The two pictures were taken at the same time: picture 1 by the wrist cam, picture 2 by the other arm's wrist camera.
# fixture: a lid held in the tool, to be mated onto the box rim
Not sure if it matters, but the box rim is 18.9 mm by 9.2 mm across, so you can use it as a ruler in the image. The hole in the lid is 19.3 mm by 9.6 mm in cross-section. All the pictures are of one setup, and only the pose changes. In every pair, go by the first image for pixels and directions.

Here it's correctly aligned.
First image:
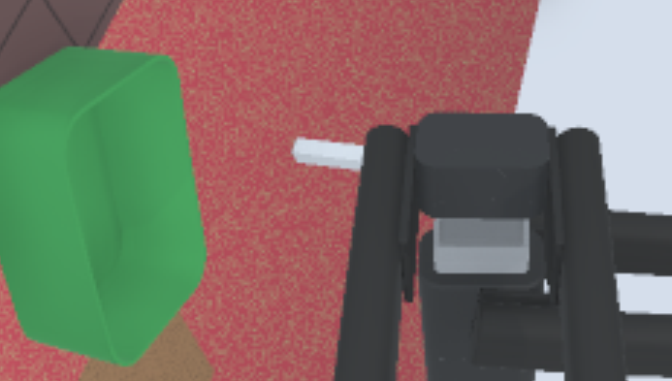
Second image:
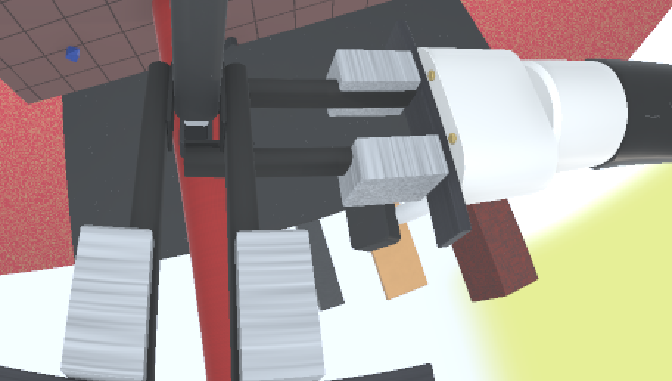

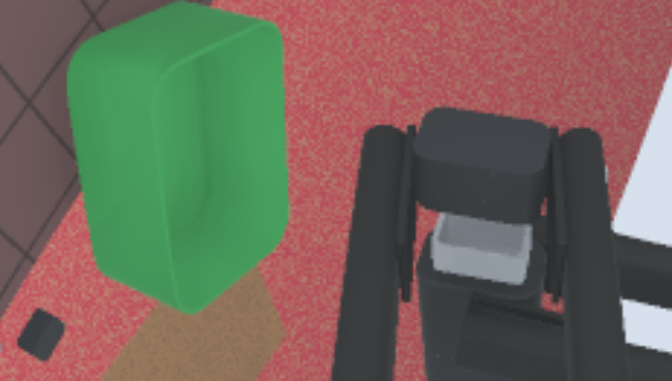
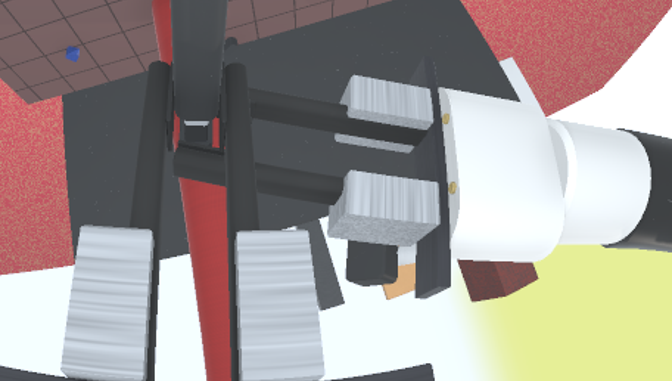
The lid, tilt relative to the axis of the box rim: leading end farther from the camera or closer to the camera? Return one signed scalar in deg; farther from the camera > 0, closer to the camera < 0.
0

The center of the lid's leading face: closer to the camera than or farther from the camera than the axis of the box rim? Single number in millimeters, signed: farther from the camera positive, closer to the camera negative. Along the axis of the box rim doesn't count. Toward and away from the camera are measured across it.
0

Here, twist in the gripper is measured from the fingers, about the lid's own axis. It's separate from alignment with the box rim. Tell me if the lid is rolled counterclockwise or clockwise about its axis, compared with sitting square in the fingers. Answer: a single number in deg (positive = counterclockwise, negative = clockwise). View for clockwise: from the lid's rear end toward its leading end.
-12

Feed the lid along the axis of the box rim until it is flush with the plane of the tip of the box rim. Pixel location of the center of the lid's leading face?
(481, 234)

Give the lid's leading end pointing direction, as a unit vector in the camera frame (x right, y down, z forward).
[-0.04, 0.74, 0.67]

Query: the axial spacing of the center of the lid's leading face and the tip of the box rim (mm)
12 mm

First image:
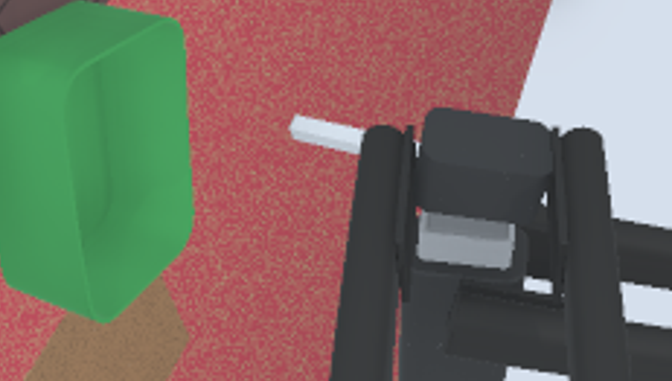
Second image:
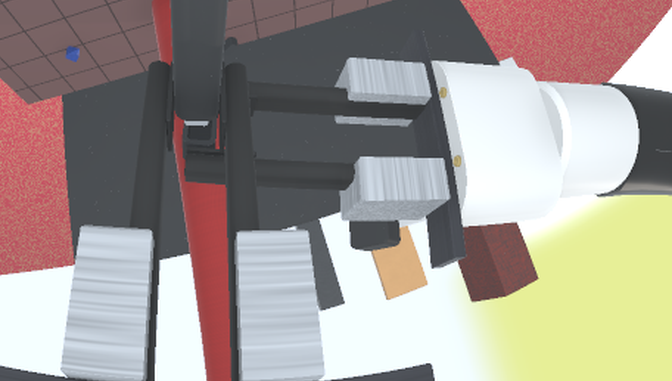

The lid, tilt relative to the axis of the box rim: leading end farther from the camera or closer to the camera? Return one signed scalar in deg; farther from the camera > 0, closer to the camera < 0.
0

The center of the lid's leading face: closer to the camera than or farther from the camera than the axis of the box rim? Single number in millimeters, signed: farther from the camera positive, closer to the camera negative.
-2

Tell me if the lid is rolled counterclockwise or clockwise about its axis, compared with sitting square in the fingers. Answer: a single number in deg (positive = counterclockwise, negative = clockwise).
0

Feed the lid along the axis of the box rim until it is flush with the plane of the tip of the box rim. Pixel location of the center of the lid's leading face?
(470, 227)

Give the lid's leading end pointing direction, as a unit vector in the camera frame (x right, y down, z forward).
[-0.23, 0.72, 0.66]

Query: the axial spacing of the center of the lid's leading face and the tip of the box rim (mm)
11 mm

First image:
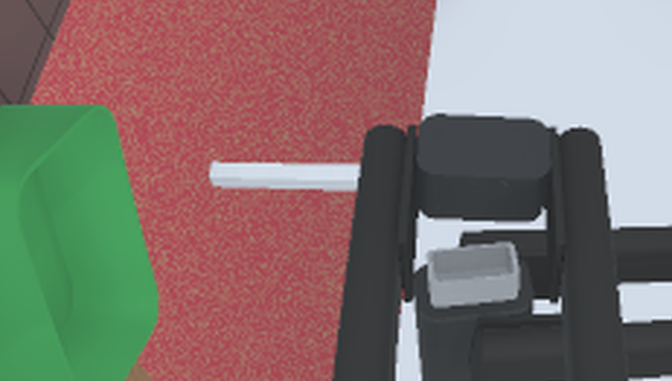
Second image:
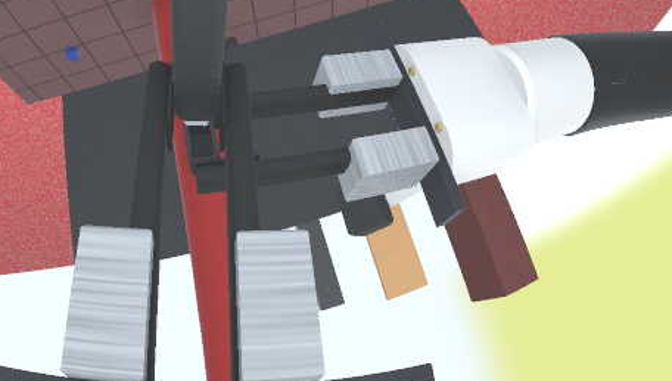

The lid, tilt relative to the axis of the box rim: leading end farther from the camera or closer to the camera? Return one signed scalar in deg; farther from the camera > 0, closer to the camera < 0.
7

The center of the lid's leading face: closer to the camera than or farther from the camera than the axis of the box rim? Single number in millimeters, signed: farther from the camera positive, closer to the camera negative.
-2

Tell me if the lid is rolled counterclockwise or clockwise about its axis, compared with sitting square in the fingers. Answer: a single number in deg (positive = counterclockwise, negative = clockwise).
0

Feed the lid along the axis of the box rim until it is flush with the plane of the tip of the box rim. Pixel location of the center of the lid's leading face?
(479, 270)

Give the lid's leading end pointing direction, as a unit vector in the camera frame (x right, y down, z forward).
[-0.09, 0.66, 0.75]

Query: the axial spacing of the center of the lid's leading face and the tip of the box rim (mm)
24 mm

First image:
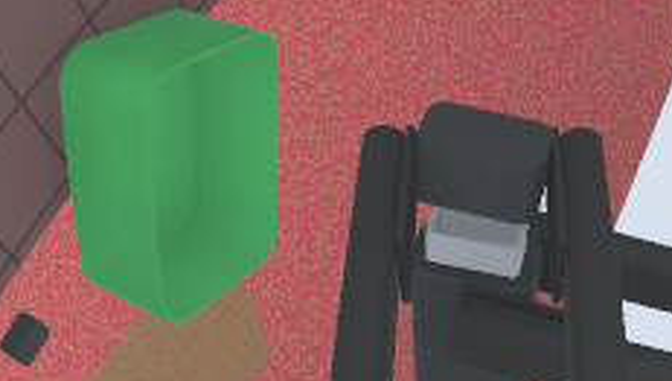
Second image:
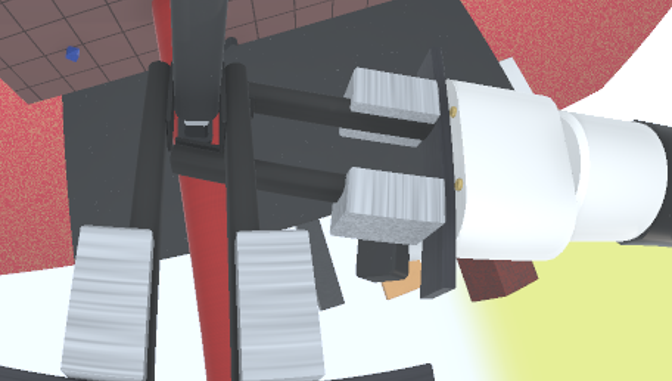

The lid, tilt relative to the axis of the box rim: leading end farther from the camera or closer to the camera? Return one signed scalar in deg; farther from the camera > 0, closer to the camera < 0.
-5

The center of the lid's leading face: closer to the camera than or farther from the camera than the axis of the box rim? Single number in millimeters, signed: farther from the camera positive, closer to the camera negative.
0

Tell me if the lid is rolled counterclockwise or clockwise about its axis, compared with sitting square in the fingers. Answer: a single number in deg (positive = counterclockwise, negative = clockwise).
-13

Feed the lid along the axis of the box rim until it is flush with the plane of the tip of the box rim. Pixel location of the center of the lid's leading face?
(477, 224)

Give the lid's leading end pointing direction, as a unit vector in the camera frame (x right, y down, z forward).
[-0.12, 0.81, 0.57]

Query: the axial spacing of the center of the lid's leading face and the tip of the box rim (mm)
9 mm
